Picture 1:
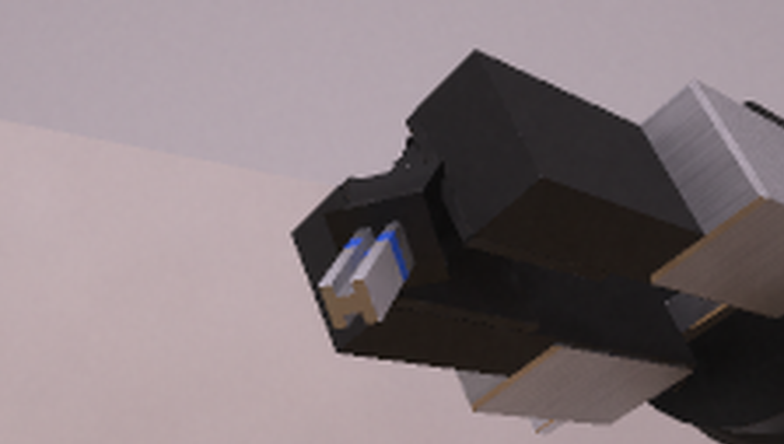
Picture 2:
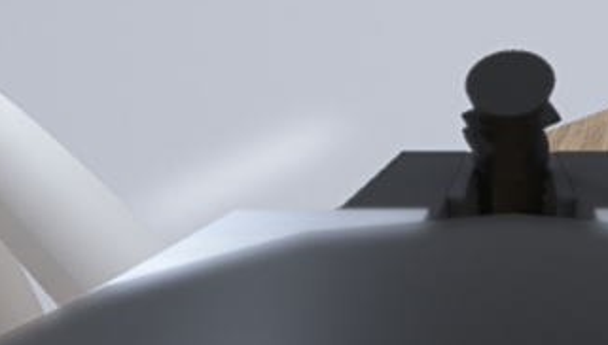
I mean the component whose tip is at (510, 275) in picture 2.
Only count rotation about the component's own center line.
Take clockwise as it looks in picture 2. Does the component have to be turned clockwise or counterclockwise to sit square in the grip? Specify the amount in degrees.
clockwise, 29 deg

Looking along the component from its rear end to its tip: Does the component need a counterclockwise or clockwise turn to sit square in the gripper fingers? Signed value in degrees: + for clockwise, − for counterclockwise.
29

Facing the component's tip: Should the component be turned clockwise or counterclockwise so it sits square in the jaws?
counterclockwise
